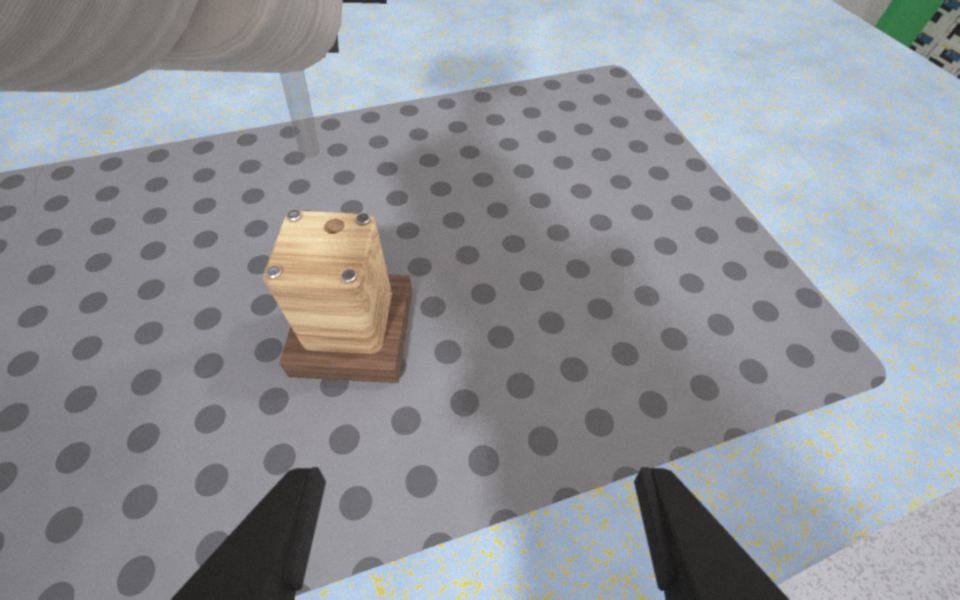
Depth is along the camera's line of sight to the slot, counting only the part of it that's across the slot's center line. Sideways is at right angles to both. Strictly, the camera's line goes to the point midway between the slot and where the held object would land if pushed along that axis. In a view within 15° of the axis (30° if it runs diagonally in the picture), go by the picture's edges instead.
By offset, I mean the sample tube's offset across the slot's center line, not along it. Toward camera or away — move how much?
3 mm toward the camera.
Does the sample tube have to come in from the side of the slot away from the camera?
Yes
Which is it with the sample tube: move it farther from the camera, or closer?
Move it closer to the camera, 3 mm.
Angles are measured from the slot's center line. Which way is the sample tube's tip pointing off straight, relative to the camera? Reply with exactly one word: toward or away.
toward
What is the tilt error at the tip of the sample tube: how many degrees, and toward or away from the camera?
2° toward the camera
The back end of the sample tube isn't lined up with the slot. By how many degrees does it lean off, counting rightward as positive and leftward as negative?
+5°
